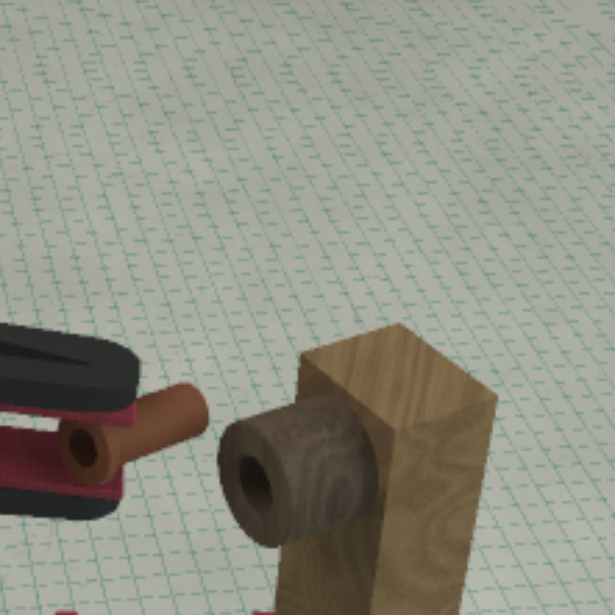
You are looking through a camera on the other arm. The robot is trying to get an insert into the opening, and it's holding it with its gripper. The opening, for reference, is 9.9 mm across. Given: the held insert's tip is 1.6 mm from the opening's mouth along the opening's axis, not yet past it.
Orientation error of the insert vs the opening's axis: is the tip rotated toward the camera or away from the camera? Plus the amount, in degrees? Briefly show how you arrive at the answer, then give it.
If it were straight, the insert would be seen about 62° from end-on
It's seen about 50° from end-on
Its back end leans 62 - 50 = 12° toward the camera, so its tip points away from the camera
Final answer: Away, 12°

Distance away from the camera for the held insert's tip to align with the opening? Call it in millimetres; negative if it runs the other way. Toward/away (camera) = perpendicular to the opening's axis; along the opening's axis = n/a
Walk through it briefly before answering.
Tip at (189, 409), opening at (252, 485)
Gap along the axis ≈ 1.6 mm
Pushed straight in, it lands at (197, 406)
Its miss has a component of 28.2 px away from the camera
Scale that way ≈ 2.9 px/mm
Offset = 28.2 / 2.9 = 9.7 mm
Final answer: -9.7

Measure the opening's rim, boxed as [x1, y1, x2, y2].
[235, 457, 269, 514]

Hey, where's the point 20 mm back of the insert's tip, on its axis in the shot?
(100, 441)

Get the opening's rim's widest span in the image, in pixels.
60 px

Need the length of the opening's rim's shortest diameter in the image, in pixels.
29 px

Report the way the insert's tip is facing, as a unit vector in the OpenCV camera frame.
[0.71, -0.28, 0.64]

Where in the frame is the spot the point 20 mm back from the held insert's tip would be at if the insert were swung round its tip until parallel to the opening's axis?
(85, 441)

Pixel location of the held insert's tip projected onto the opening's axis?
(244, 488)
